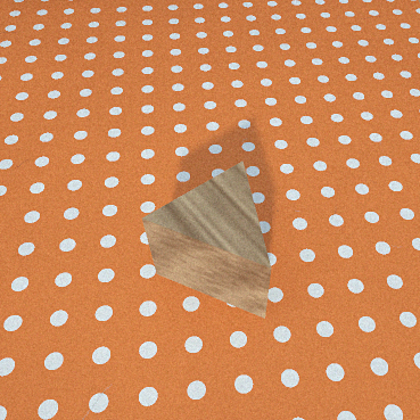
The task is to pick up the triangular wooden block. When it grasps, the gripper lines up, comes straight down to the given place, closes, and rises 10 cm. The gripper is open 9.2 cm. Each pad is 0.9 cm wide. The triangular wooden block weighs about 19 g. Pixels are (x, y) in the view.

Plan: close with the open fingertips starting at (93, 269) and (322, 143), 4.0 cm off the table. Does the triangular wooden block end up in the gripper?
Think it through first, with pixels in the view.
Way in: clear.
Between the pads: nothing. They close 0.3 cm short of it.
Answer: No
